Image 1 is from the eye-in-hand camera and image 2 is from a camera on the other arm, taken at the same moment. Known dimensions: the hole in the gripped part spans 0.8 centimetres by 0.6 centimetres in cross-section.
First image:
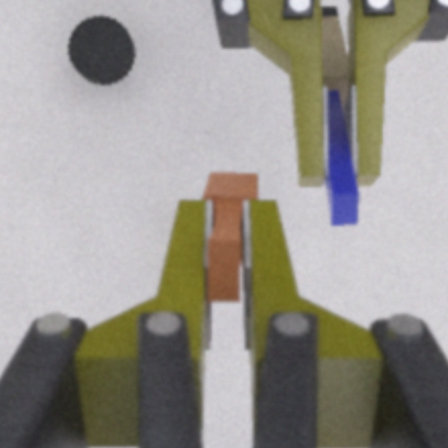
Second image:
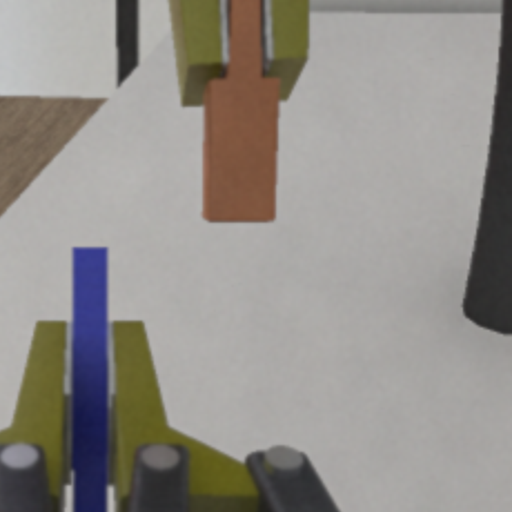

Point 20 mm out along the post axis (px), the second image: (90, 132)
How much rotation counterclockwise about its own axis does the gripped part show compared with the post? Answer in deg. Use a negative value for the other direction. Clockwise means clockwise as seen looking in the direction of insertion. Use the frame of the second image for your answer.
-2
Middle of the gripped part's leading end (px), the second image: (237, 220)
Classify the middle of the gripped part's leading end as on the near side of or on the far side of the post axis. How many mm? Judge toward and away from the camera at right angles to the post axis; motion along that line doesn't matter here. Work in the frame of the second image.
Near side, 3 mm
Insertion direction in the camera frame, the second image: [0.00, 1.00, -0.07]
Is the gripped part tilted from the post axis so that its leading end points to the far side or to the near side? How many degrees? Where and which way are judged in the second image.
Far side, 16 degrees
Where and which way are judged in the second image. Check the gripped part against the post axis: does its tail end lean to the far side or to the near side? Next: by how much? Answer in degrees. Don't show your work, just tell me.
Near side, 16 degrees
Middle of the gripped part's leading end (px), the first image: (233, 201)
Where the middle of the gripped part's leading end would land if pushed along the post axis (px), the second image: (237, 245)
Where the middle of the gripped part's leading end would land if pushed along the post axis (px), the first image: (233, 191)
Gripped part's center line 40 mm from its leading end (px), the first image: (225, 261)
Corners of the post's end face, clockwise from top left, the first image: (332, 194), (359, 193), (357, 225), (331, 225)
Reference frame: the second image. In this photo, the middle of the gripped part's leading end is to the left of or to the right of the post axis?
Right
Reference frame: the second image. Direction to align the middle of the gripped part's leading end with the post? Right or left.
Left
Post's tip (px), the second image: (89, 251)
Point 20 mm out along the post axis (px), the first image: (353, 263)
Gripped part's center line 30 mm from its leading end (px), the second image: (241, 20)
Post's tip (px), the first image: (345, 210)
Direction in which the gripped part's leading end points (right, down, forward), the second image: [0.02, 0.98, 0.21]
